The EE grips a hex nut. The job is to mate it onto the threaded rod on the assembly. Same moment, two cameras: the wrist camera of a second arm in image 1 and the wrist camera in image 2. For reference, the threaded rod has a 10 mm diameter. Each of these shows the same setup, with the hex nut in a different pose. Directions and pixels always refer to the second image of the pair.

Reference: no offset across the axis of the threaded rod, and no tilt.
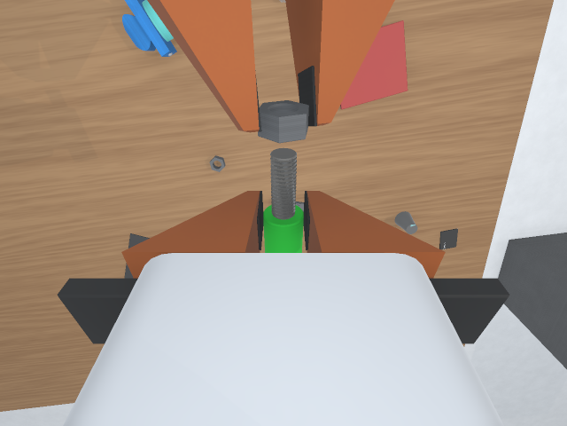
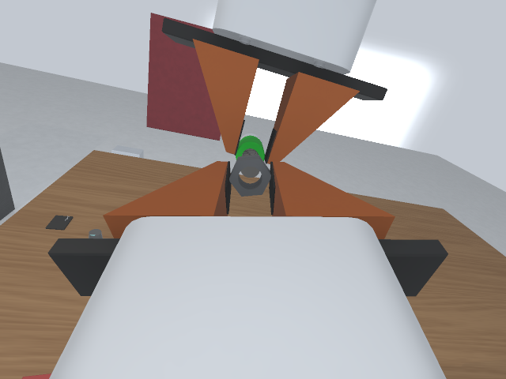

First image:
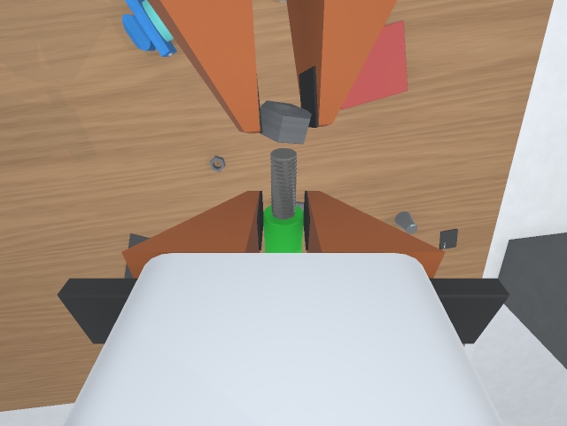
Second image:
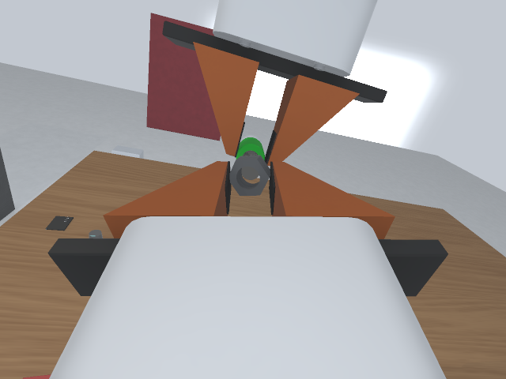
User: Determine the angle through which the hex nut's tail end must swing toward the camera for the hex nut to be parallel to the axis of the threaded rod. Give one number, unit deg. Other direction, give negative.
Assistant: 0
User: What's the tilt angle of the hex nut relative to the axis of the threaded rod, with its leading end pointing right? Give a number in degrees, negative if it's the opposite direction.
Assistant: 13
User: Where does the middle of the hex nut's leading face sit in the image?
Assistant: (252, 172)
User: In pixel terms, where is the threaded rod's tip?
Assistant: (250, 170)
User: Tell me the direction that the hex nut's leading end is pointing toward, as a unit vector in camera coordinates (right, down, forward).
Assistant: [0.21, -0.33, 0.92]
